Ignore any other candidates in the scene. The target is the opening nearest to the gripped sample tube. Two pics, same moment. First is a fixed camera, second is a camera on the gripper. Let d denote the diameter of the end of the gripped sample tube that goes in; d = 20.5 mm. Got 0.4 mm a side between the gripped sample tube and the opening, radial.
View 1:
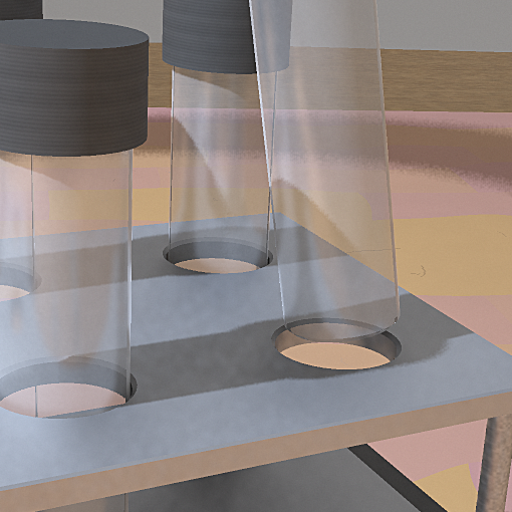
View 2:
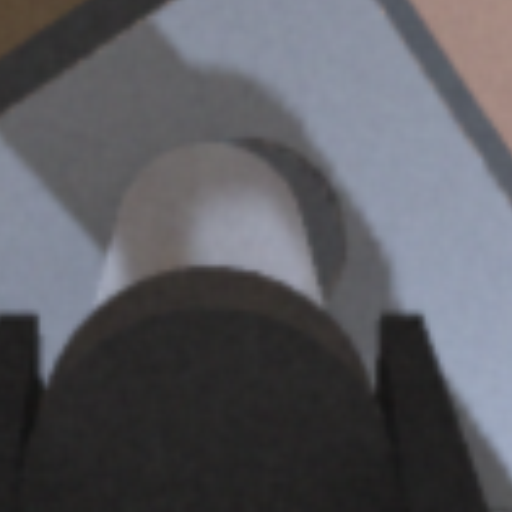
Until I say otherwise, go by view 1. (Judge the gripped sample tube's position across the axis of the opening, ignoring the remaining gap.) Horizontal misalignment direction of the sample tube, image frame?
right
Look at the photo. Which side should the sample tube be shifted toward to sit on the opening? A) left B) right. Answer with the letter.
A
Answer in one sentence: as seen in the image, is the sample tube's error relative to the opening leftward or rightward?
Its error is rightward.
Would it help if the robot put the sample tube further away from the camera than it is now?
No
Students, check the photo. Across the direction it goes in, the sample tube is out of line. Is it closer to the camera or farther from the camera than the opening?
Farther
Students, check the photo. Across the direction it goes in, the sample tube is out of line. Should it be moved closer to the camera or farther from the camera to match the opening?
Closer
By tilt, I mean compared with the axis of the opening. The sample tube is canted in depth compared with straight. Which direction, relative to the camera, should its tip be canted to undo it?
Away from the camera
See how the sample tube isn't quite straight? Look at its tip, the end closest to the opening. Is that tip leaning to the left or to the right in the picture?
Right
